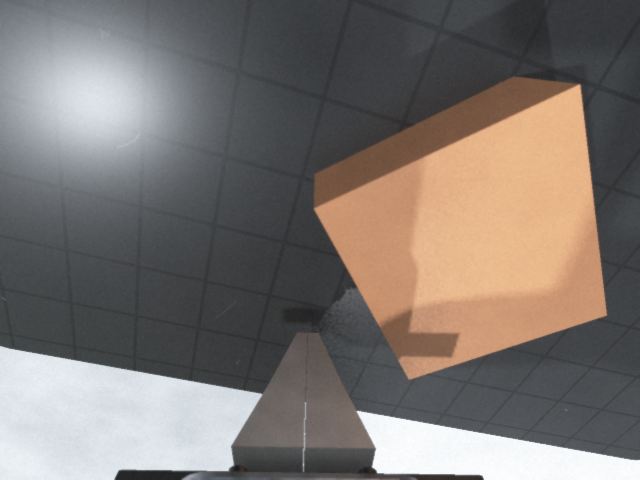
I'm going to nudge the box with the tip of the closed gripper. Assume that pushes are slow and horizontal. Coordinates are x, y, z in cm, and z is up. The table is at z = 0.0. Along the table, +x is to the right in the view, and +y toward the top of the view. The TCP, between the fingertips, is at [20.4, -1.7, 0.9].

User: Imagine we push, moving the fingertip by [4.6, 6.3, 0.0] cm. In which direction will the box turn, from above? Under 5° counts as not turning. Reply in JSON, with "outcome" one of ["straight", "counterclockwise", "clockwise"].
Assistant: {"outcome": "clockwise"}
